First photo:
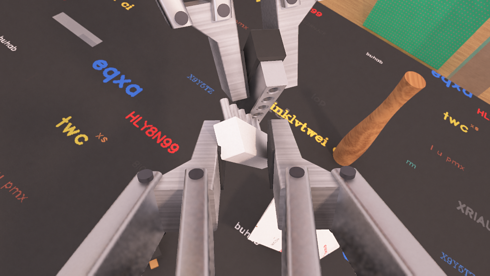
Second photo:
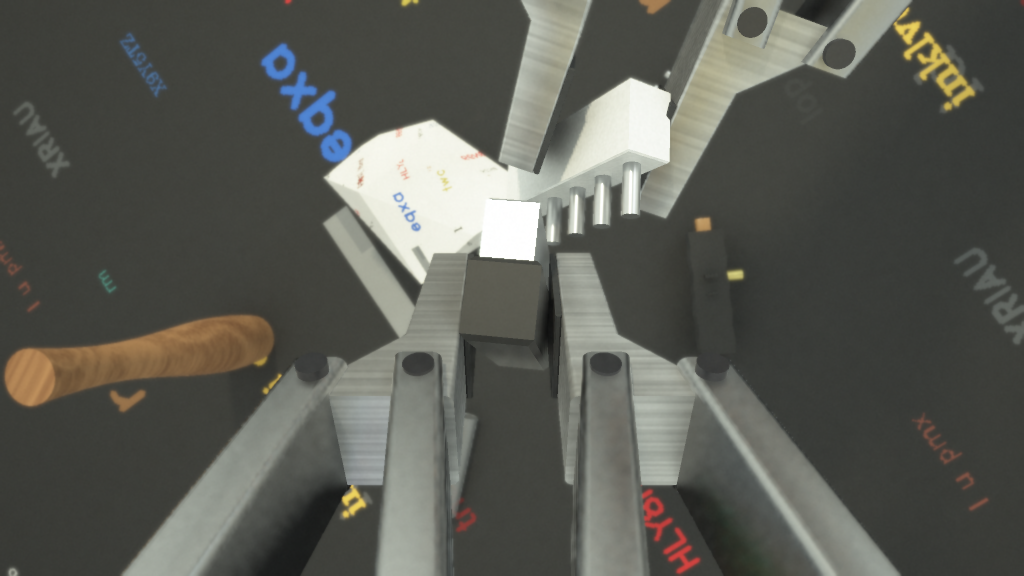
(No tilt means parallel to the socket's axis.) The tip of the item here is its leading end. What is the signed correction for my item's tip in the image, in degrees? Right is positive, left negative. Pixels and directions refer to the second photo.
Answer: -3°
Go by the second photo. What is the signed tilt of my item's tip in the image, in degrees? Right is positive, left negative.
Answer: 3°
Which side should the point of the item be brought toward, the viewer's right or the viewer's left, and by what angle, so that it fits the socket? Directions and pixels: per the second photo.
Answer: The viewer's left, 3°
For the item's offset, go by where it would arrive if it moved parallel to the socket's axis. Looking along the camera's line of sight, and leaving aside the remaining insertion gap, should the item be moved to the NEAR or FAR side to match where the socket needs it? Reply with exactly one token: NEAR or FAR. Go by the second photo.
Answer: FAR
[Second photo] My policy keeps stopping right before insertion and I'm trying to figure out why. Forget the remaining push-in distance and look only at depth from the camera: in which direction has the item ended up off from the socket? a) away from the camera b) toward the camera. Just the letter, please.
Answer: b
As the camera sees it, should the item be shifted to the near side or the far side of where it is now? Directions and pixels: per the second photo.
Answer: the far side
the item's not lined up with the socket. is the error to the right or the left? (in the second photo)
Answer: to the right
